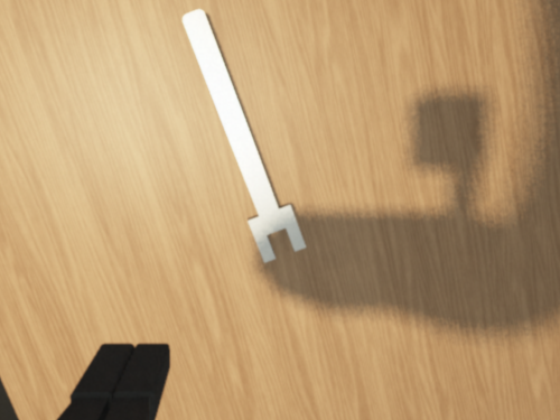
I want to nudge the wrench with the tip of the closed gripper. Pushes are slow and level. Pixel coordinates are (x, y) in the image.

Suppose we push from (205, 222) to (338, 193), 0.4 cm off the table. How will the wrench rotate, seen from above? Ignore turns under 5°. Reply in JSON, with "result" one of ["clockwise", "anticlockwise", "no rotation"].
{"result": "anticlockwise"}

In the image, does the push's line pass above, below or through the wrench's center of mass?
Below it

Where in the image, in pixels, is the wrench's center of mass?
(245, 151)
